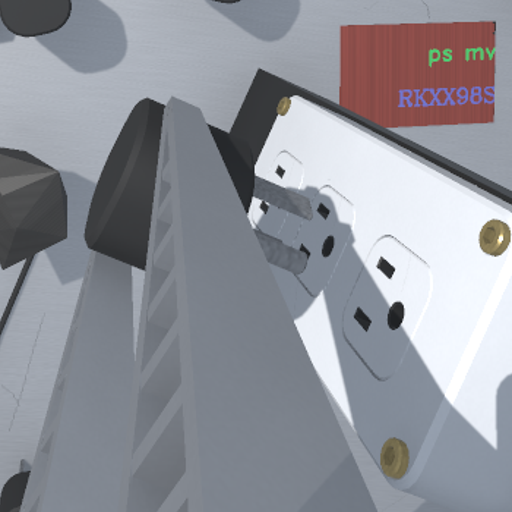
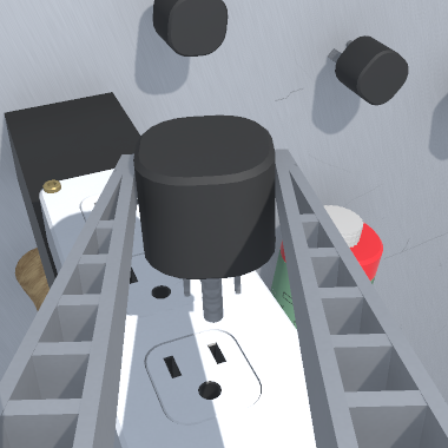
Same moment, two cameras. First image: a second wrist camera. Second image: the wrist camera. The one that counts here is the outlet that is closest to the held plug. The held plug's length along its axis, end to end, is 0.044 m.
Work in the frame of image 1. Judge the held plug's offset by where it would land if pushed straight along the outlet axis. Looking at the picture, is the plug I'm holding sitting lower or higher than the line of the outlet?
higher

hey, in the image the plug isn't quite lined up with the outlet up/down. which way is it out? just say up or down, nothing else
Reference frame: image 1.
up

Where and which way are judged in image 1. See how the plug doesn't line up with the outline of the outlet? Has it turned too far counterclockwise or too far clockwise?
clockwise

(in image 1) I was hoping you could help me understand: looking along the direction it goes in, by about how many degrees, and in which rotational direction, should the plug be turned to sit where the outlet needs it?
20° counterclockwise

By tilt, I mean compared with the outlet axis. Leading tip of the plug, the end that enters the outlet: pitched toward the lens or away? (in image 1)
Toward the lens

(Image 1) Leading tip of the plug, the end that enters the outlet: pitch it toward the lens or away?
Away

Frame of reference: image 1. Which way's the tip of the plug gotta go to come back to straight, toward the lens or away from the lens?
Away
